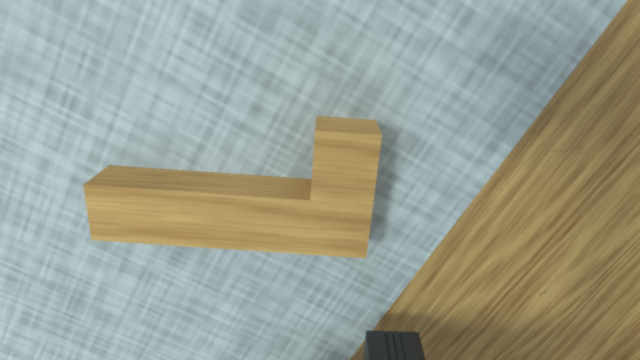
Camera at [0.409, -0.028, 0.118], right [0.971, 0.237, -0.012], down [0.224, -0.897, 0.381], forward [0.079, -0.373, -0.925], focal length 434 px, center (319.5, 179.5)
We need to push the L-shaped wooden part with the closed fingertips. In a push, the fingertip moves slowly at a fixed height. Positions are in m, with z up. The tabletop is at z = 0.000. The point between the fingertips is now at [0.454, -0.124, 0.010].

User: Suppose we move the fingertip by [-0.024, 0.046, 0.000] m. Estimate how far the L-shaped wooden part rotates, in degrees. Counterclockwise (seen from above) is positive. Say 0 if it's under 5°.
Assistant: 23

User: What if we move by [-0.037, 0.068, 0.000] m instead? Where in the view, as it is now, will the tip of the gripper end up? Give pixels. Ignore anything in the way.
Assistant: [330, 123]
